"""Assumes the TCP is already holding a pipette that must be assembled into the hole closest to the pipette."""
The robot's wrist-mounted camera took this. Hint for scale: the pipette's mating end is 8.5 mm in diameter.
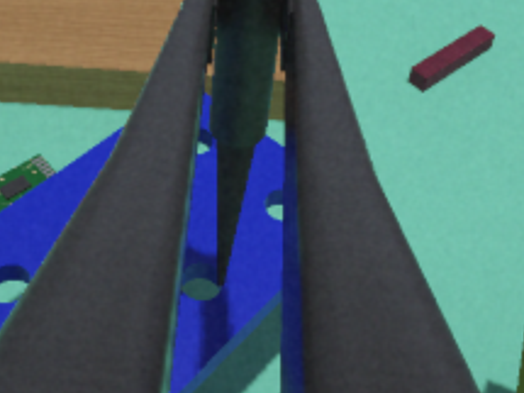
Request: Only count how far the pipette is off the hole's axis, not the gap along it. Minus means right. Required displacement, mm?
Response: 4.7 mm
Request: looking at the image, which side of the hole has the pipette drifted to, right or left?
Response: right
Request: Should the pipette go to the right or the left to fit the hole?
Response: It should go to the left.
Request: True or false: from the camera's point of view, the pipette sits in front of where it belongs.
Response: True
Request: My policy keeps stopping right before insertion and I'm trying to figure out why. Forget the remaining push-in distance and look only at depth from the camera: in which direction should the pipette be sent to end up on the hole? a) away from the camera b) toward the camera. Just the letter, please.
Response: a
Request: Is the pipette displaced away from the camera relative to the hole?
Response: No
